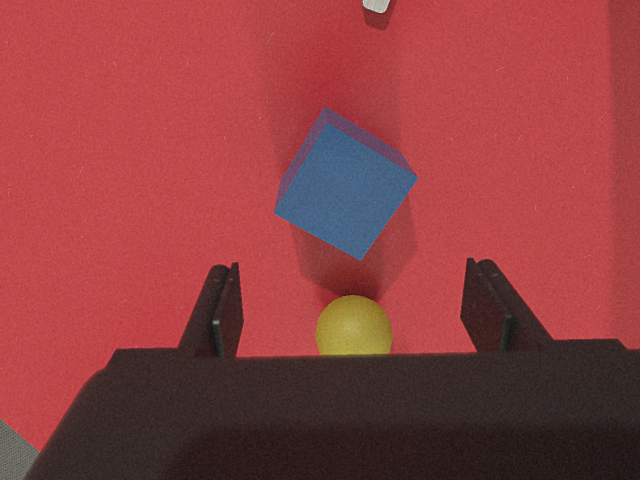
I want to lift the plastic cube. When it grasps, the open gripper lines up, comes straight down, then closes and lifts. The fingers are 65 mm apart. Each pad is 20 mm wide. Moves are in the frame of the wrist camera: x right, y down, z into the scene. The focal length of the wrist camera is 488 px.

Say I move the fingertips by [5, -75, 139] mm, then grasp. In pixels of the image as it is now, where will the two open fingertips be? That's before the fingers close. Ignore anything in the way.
[289, 136] and [401, 134]

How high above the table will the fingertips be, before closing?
54 mm

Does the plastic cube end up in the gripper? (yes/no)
no

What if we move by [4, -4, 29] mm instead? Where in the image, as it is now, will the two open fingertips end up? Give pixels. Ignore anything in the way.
[267, 273] and [450, 269]

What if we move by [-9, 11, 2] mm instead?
[210, 330] and [429, 326]

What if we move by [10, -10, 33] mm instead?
[283, 254] and [463, 251]

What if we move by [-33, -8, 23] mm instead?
[156, 263] and [347, 259]

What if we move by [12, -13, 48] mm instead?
[291, 245] and [457, 242]

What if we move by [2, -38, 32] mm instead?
[260, 177] and [441, 174]

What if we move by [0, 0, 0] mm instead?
[242, 292] and [463, 288]

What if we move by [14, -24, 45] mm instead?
[297, 217] and [466, 214]
